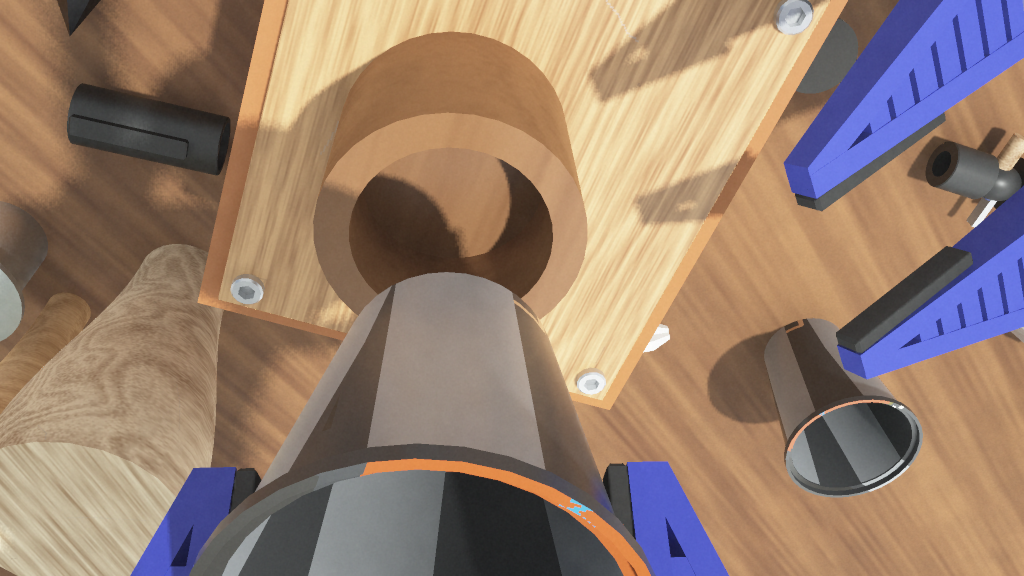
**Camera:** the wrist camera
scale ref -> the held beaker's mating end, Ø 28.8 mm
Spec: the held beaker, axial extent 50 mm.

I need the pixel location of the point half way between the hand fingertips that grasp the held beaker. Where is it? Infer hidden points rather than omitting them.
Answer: x=434, y=471
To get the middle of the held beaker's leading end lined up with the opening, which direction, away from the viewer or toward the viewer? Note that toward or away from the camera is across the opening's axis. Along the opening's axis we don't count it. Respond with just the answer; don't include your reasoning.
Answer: Toward
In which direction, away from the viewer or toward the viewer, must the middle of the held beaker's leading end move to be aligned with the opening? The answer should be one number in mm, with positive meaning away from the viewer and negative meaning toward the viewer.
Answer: -3.6
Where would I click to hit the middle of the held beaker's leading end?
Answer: x=448, y=367
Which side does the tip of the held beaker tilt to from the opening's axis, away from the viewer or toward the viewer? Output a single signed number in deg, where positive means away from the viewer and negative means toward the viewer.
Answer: 9
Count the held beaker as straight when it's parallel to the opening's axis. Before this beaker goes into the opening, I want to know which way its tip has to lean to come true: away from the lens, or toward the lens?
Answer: Toward the lens
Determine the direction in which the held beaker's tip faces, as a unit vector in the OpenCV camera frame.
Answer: [-0.02, -0.43, 0.90]
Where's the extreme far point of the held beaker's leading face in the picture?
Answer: x=446, y=453
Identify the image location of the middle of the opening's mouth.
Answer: x=451, y=240
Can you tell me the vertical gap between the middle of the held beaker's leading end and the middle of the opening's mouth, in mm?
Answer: 27.5
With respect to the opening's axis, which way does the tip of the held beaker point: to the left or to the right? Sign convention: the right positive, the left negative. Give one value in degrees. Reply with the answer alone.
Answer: 2
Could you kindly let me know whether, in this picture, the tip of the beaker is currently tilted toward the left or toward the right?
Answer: The tip is tilted toward the right.
